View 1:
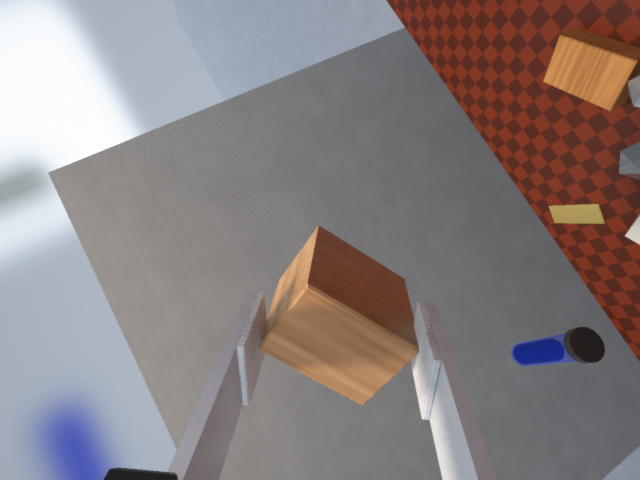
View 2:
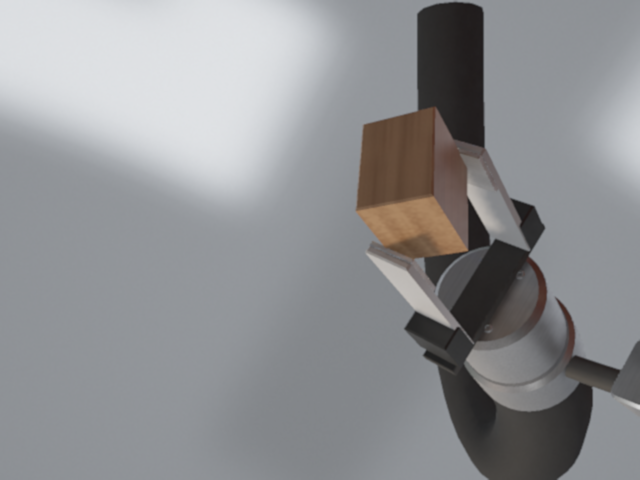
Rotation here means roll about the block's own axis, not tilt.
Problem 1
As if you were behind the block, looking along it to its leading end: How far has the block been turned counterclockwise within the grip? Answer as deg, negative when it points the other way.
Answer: -32

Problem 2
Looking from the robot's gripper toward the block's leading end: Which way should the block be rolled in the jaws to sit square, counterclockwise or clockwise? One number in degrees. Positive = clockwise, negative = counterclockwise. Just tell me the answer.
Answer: -32
